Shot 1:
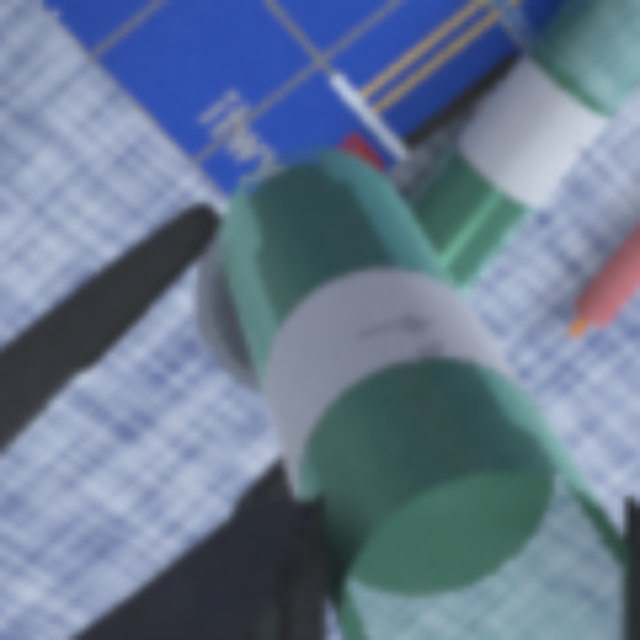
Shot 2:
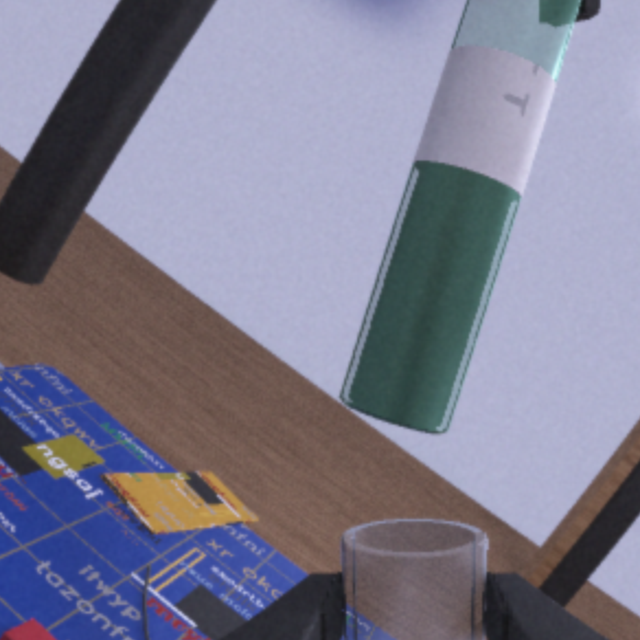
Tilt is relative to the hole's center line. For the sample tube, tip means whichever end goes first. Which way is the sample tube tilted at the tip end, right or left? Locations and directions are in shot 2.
Left

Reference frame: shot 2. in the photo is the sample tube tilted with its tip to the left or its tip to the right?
left

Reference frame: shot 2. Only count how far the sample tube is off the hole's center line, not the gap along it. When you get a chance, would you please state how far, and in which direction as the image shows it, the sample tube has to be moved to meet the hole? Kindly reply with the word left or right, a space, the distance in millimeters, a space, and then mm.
right 4.9 mm

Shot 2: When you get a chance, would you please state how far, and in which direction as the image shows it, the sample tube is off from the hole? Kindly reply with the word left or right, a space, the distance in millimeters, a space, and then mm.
left 4.9 mm

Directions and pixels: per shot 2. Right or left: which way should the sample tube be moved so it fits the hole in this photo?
right

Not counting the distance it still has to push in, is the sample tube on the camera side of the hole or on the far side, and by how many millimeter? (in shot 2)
On the far side, 12.4 mm.

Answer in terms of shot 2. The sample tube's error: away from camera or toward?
Away from the camera.

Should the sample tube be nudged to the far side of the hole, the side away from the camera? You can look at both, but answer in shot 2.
No
